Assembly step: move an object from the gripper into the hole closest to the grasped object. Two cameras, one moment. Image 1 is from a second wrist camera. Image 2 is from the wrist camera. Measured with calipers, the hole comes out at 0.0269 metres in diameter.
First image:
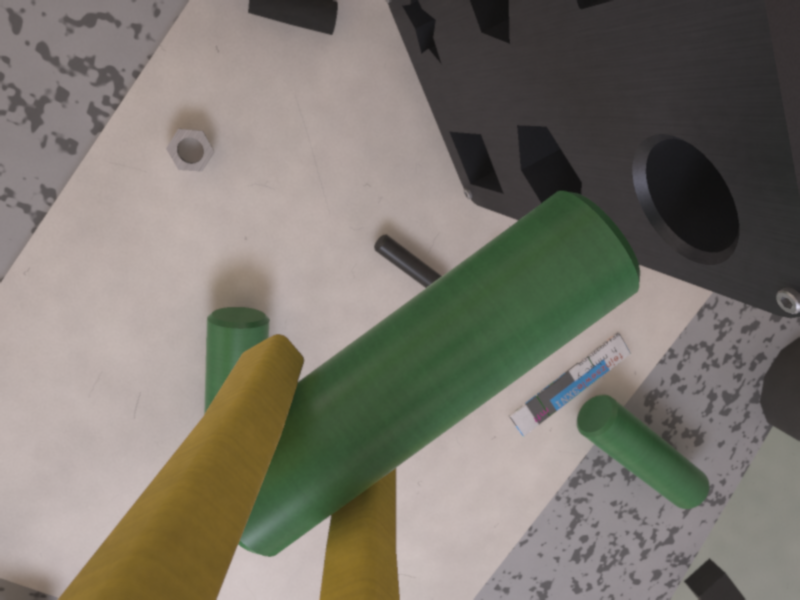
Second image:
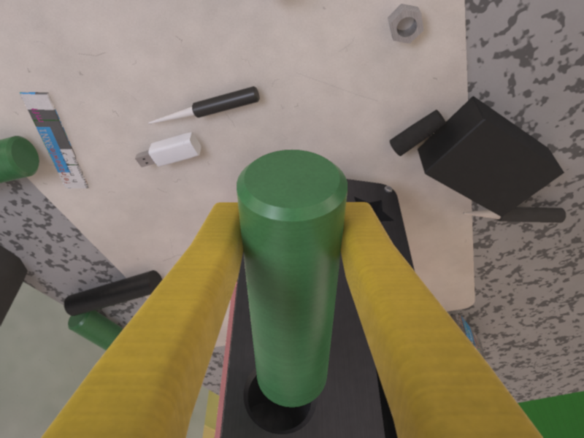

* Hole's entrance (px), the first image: [681, 201]
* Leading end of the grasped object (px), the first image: [602, 237]
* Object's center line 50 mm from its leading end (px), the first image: [409, 378]
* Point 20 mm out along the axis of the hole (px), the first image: [603, 245]
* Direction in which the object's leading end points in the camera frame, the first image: [0.81, -0.59, -0.01]
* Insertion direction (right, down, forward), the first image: [0.87, -0.48, 0.11]
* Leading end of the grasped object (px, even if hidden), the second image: [291, 374]
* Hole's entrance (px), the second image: [280, 395]
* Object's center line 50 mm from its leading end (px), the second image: [291, 294]
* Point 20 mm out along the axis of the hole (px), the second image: [288, 374]
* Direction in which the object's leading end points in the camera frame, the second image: [0.00, 0.73, 0.68]
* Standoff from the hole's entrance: 19.5 mm
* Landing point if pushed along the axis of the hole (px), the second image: [284, 394]
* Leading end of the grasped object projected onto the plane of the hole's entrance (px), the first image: [679, 194]
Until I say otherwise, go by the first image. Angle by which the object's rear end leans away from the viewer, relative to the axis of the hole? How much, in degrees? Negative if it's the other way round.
7
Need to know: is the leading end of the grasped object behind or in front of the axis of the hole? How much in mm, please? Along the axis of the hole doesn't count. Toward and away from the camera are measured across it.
In front, 0.6 mm
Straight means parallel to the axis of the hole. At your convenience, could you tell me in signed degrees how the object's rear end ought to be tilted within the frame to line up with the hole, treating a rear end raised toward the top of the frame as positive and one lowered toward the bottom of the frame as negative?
+7°
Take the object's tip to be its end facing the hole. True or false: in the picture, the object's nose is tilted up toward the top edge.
True
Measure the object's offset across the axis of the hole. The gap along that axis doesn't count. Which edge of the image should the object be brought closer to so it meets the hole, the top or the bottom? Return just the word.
bottom
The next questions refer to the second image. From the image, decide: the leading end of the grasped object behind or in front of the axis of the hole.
Behind
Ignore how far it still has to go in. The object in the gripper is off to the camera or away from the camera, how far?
Away from the camera, 0.7 mm.
